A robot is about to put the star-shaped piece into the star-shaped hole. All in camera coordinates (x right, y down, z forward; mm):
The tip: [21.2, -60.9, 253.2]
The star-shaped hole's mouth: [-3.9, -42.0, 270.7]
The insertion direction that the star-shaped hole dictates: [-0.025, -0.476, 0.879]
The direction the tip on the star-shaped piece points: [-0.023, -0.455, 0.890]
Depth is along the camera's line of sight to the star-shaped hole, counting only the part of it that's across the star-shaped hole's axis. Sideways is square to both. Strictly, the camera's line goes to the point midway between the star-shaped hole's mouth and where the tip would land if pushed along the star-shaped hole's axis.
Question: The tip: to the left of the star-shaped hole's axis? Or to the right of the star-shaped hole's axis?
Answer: right
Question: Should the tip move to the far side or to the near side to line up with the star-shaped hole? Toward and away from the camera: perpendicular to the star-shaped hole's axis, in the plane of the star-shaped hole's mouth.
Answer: far side
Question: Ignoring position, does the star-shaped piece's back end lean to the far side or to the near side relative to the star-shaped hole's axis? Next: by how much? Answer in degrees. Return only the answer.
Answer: near side, 1 degree
